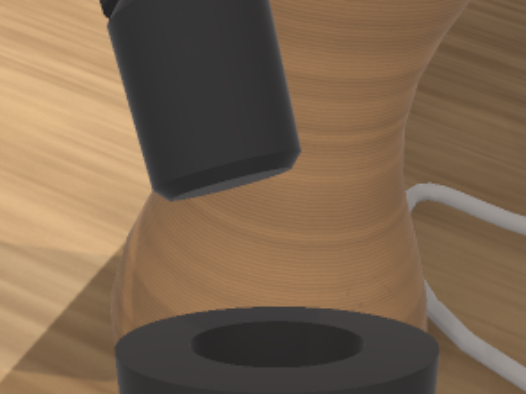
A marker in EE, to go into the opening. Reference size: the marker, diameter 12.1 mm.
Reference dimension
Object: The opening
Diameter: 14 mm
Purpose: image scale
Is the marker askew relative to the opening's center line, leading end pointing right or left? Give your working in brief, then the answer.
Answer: Leading end at [230, 184]
10 mm back along its center line: [195, 42]
If it were straight, that would be at [225, 35]
The difference has a component of 31.4 px left
At about 13.54 px/mm, that's 31.4 / 13.54 = 2.3 mm
Its rear end leans asin(2.3 / 10) = 13° that way, so its leading end points right
Final answer: Right
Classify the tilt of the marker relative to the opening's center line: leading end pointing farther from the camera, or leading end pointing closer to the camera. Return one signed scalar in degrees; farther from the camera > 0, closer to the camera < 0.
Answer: -8
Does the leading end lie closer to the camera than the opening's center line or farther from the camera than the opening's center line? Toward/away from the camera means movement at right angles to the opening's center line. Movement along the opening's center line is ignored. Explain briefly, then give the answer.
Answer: Leading end at [230, 184], opening at [277, 342]
Gap along the axis ≈ 11.1 mm
Pushed straight in, it lands at [234, 325]
Its miss has a component of 17.4 px farther from the camera
Scale that way ≈ 3.05 px/mm
Offset = 17.4 / 3.05 = 5.7 mm
Final answer: Farther
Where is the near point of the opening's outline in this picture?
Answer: [280, 367]
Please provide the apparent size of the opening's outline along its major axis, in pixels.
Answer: 176 px
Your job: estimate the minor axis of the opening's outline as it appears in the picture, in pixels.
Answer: 46 px
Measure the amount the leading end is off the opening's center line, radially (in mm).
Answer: 6.7 mm
